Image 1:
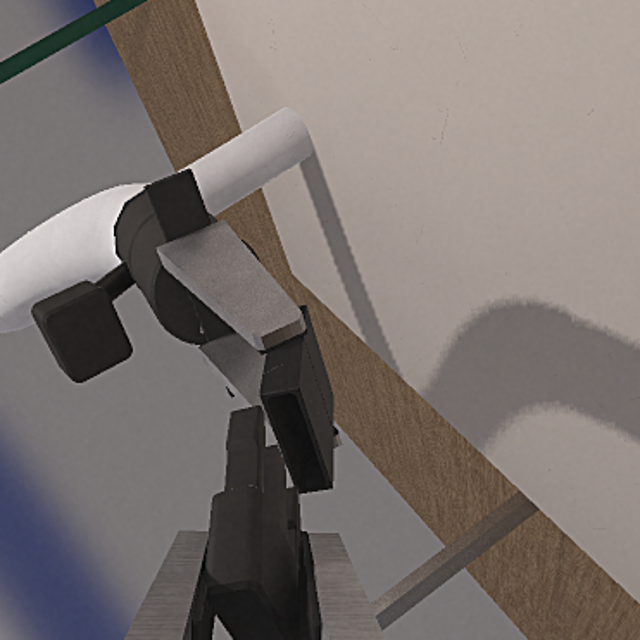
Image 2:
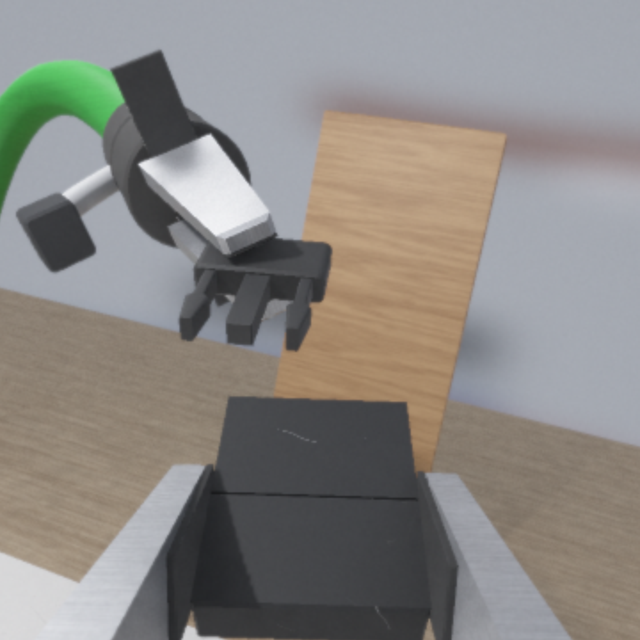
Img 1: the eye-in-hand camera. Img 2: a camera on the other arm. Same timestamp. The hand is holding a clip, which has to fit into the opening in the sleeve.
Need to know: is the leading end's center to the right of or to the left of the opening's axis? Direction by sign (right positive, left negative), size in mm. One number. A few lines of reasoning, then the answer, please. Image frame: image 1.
Leading end at [266, 456], opening at [298, 444]
Gap along the axis ≈ 30.0 mm
Pushed straight in, it lands at [276, 387]
Its miss has a component of 27.5 px left
Scale that way ≈ 3.36 px/mm
Offset = 27.5 / 3.36 = 8.2 mm
Answer: -8.2
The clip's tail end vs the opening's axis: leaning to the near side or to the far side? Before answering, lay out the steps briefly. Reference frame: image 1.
If it were straight, the clip would be seen about 42° from end-on
It's seen about 46° from end-on
Its tail end leans 46 - 42 = 4° to the far side, so its leading end points to the near side
Answer: Far side
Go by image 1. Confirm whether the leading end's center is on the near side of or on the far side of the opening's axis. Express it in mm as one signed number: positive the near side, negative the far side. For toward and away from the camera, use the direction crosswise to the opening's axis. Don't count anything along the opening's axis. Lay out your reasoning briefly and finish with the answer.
Image 1: leading end at [266, 456], opening at [298, 444]
Image 2: leading end at [238, 334], opening at [317, 416]
Let g be the gap along the axis, d the offset away from image 1's camera, and s the offset to the right in image 1
s ≈ -8.2 mm
In image 1 it looks 3.4 mm out along the axis: 0.65 g + 0.76 d + 0.03 s = 3.4
In image 2 it looks -22.2 mm across the axis (right is positive): 0.93 d + 0.36 s = -22.2
Solving: g = 29.8 mm, d = -20.7 mm
Answer: 20.7
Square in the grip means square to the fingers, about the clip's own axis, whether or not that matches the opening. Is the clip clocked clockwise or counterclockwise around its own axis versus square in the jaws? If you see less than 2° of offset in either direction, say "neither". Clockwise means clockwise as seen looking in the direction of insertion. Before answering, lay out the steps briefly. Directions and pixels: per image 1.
Across its leading end, its midline runs from [252, 459] to [281, 452]
Square in the fingers, that would run from [251, 455] to [282, 456]
So it's rolled about 19° counterclockwise
Answer: Counterclockwise
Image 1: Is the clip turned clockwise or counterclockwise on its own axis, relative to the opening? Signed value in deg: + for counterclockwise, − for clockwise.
0
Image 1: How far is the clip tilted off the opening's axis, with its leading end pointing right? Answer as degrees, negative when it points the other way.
-5
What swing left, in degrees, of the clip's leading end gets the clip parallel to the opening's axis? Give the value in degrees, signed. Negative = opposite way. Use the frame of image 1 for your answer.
-5
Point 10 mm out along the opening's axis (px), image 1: [296, 466]
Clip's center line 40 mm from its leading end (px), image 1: [264, 599]
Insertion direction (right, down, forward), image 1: [0.07, -0.58, 0.81]
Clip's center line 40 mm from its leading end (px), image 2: [266, 264]
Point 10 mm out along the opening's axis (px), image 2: [318, 387]
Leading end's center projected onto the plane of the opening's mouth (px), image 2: [224, 412]
